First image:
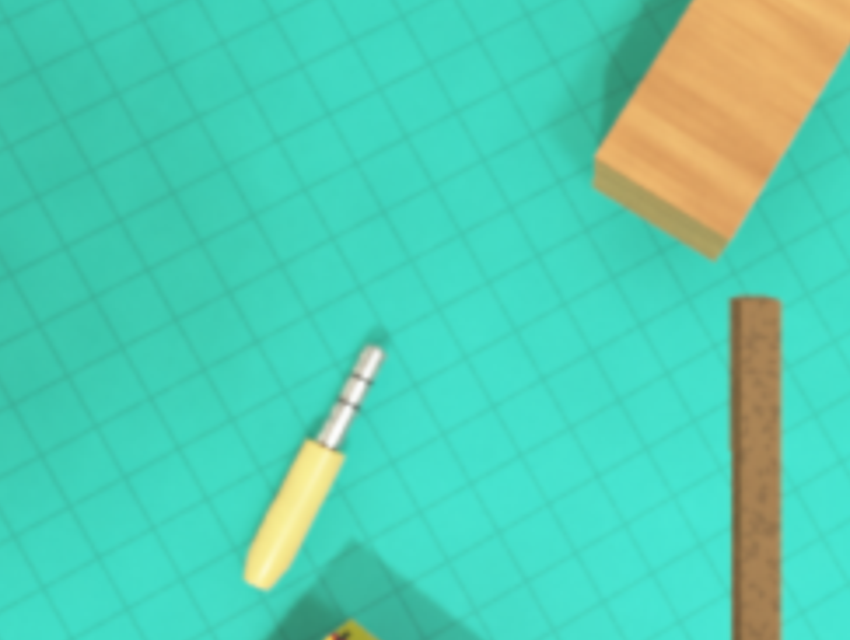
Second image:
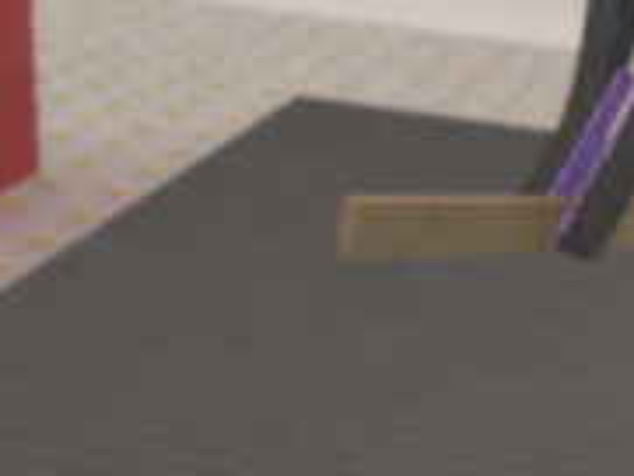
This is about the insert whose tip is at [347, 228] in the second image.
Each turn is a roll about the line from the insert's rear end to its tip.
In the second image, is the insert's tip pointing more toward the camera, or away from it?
Toward
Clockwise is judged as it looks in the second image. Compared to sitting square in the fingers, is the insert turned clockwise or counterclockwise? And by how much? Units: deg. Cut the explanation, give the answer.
Counterclockwise, 8°
